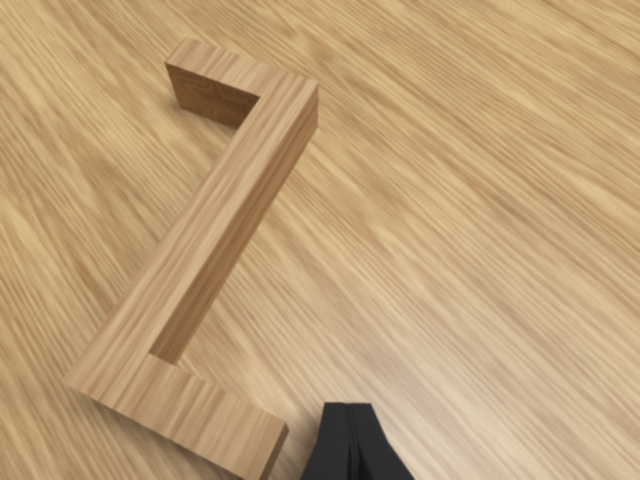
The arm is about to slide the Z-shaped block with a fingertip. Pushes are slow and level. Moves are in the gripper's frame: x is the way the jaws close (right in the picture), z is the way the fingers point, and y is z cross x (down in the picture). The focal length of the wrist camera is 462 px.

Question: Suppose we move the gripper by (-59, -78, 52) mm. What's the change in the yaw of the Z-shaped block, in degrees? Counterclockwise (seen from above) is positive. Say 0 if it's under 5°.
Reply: 0
